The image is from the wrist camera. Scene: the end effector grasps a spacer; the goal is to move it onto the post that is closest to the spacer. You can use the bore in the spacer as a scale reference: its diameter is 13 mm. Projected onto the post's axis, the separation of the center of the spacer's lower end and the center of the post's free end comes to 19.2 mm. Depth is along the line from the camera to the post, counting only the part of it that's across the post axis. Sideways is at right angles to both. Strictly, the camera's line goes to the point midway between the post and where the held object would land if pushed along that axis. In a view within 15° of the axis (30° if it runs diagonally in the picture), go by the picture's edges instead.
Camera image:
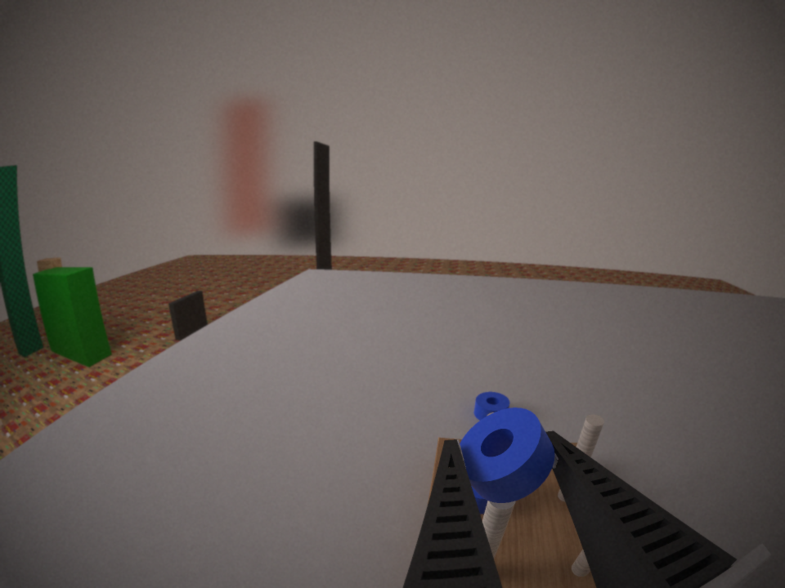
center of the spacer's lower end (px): [513, 465]
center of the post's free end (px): [502, 499]
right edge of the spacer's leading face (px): [554, 461]
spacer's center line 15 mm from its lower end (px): [497, 443]
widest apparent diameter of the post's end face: 27 px
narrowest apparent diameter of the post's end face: 20 px
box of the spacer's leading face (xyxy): [474, 432, 554, 503]
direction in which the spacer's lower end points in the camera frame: [0.56, 0.80, 0.21]
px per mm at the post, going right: 2.4
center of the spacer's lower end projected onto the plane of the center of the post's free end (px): [504, 497]
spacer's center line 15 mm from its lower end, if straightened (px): [521, 436]

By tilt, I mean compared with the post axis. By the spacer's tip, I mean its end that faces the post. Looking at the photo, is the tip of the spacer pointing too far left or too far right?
It's pointing too far right.
